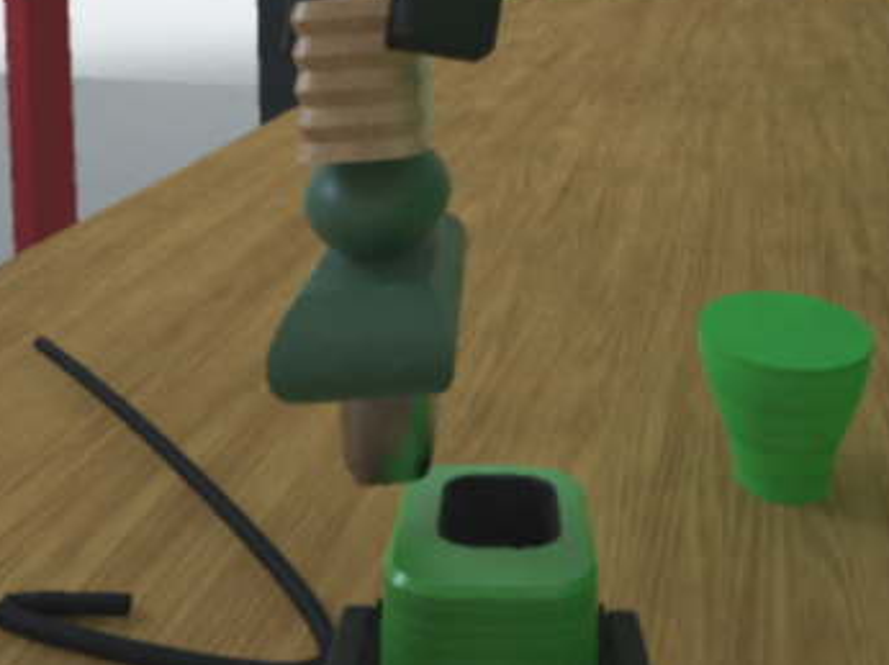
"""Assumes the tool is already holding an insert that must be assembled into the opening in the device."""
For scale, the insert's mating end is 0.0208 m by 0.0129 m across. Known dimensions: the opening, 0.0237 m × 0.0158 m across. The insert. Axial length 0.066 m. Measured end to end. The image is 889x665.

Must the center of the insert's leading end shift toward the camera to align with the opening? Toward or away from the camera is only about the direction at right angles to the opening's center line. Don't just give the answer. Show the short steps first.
Tip at (395, 455), opening at (499, 508)
Gap along the axis ≈ 6.3 mm
Pushed straight in, it lands at (393, 502)
Its miss has a component of 5.1 px away from the camera
Scale that way ≈ 2.95 px/mm
Offset = 5.1 / 2.95 = 1.7 mm
Final answer: Yes
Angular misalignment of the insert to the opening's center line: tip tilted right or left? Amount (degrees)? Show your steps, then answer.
Tip at (395, 455)
50 mm back along its center line: (374, 105)
If it were straight, that would be at (409, 102)
The difference has a component of 32.9 px left
At about 6.78 px/mm, that's 32.9 / 6.78 = 4.9 mm
Its rear end leans asin(4.9 / 50) = 6° that way, so its tip points right
Final answer: Right, 6°
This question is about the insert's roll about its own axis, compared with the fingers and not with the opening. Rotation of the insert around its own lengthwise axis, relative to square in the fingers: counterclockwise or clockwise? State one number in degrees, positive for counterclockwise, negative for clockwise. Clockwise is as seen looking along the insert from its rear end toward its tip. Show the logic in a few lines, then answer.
Across its tip, its midline runs from (358, 458) to (431, 452)
Square in the fingers, that would run from (360, 466) to (428, 444)
So it's rolled about 29° clockwise
Final answer: -29
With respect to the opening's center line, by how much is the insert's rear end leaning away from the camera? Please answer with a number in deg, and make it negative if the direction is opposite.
-5
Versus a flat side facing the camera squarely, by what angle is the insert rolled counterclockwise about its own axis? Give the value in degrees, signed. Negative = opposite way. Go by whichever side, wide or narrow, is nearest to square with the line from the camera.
-7
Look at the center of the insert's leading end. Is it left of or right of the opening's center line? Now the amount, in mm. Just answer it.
Left, 15.1 mm
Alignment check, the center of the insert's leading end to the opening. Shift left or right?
Right
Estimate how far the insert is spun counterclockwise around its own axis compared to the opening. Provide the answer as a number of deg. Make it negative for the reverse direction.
1
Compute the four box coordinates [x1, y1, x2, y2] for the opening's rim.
[440, 475, 557, 546]
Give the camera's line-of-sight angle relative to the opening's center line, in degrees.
69°
